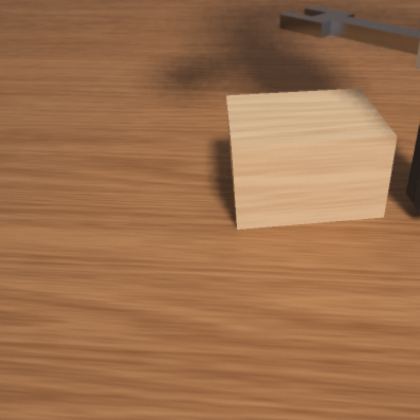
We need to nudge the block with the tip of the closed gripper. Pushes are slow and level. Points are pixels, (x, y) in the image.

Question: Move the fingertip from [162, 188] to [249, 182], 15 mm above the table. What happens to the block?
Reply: It slides, and turns counterclockwise by about 10° (seen from above).
